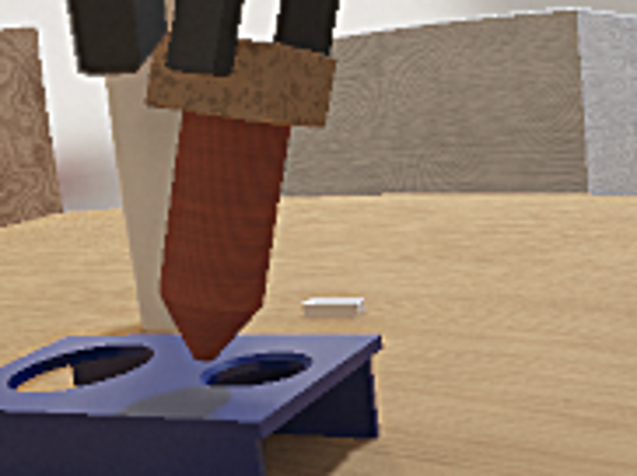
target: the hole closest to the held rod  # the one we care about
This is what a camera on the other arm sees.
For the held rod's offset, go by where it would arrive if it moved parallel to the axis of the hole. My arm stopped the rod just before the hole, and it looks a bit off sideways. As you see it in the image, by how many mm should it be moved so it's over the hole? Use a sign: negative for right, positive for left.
-15.1 mm
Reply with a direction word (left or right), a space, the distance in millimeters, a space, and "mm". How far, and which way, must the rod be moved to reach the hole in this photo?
right 15.1 mm
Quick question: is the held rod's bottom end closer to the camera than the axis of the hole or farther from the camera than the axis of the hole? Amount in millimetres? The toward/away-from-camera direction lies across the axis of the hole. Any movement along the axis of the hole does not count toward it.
Hard to tell from this view: probably between 24.0 mm closer and 7.0 mm closer. A closer look or another angle would help.
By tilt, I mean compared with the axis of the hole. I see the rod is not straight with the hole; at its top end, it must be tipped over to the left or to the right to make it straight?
It must be tipped to the left.
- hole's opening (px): (256, 368)
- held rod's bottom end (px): (203, 358)
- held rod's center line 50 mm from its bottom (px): (226, 189)
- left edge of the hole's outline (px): (205, 377)
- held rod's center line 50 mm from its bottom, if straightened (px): (178, 189)
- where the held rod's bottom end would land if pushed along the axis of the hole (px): (208, 387)
